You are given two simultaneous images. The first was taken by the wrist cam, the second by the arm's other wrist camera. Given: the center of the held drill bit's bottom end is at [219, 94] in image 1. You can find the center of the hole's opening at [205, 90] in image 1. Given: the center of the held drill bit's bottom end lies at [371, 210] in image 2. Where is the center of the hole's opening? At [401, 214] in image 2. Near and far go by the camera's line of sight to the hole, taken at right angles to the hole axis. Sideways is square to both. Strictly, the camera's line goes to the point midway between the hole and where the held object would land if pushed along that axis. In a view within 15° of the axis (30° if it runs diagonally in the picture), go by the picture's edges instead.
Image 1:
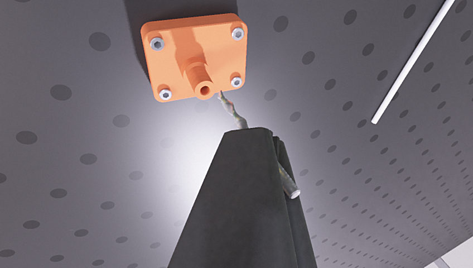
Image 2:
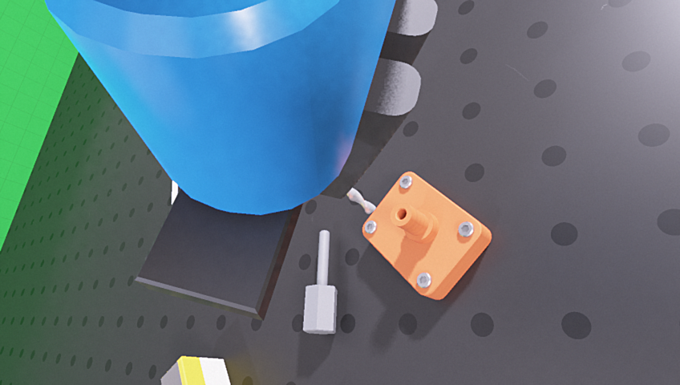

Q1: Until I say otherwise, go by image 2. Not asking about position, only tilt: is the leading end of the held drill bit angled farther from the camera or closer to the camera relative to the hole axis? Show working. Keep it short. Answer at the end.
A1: If it were straight, the held drill bit would be seen about 40° from end-on
It's seen about 47° from end-on
Its tail end leans 47 - 40 = 7° farther from the camera, so its leading end points closer to the camera
Answer: Closer
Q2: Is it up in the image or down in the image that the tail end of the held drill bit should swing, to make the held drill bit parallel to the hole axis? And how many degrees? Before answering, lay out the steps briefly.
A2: Leading end at [371, 210]
10 mm back along its center line: [356, 197]
If it were straight, that would be at [356, 201]
The difference has a component of 3.7 px up in the image
At about 2.74 px/mm, that's 3.7 / 2.74 = 1.4 mm
Its tail end leans asin(1.4 / 10) = 8° that way, so its leading end points down in the image
Answer: Down, 8°
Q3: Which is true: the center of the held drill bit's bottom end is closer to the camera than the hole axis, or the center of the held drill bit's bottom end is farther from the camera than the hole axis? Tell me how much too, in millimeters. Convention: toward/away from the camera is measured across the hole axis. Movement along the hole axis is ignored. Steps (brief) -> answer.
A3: Image 2: leading end at [371, 210], hole at [401, 214]
Image 1: leading end at [219, 94], hole at [205, 90]
Let g be the gap along the axis, d the offset away from image 2's camera, and s the offset downward in image 2
s ≈ 4.5 mm
In image 2 it looks 10.2 mm out along the axis: 0.59 g + 0.81 d - 0.02 s = 10.2
In image 1 it looks 4.7 mm across the axis (right is positive): 0.98 d + 0.19 s = 4.7
Solving: g = 12.1 mm, d = 3.9 mm
Answer: Farther, 3.9 mm
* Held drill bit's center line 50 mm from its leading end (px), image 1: [290, 188]
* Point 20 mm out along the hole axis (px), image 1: [218, 116]
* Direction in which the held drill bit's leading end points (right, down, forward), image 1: [-0.48, -0.67, 0.57]
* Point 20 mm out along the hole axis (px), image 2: [372, 197]
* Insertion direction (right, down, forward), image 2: [0.61, 0.34, 0.71]
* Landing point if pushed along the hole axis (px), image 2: [388, 220]
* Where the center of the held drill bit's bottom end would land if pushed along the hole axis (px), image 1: [211, 79]
